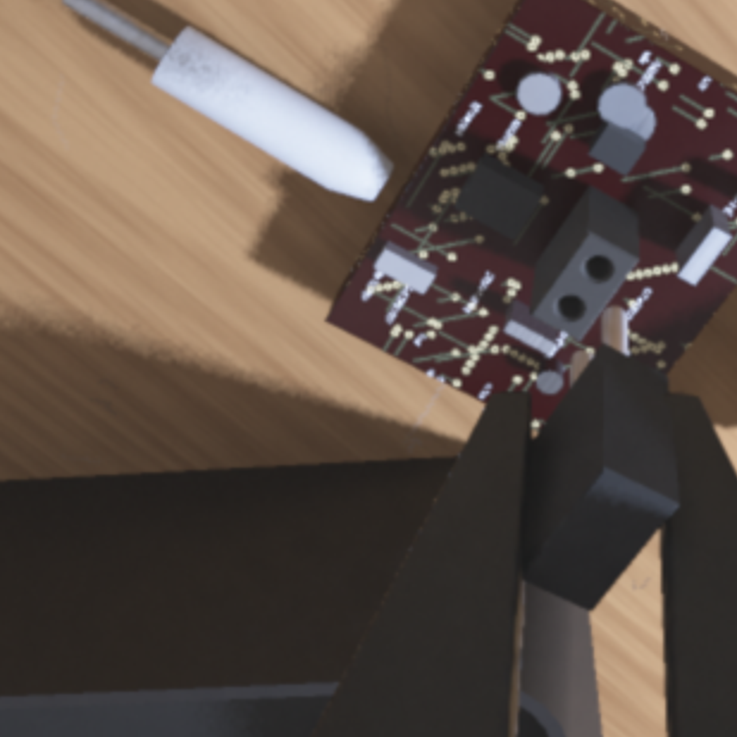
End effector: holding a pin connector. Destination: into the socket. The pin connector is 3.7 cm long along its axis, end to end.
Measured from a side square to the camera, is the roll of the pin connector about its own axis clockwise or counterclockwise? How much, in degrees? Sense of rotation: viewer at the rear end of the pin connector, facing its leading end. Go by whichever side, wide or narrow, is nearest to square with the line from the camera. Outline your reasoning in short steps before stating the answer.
Across its leading end, its midline runs from [588, 333] to [608, 343]
Square to the camera, that would run from [587, 338] to [609, 338]
So it's rolled about 31° clockwise
Answer: 31° clockwise
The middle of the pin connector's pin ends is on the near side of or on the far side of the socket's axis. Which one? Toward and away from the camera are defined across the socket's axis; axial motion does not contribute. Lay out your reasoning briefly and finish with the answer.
Leading end at [598, 338], socket at [583, 288]
Gap along the axis ≈ 19.9 mm
Pushed straight in, it lands at [600, 264]
Its miss has a component of 24.5 px to the near side
Scale that way ≈ 5.86 px/mm
Offset = 24.5 / 5.86 = 4.2 mm
Answer: near side
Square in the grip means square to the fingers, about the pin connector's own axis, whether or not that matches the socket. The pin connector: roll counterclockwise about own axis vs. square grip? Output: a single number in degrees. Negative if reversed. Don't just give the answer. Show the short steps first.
Across its leading end, its midline runs from [588, 333] to [608, 343]
Square in the fingers, that would run from [587, 338] to [609, 338]
So it's rolled about 31° clockwise
Answer: -31
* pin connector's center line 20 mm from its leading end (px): [597, 434]
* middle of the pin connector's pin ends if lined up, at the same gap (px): [579, 364]
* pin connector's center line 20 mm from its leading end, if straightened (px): [596, 434]
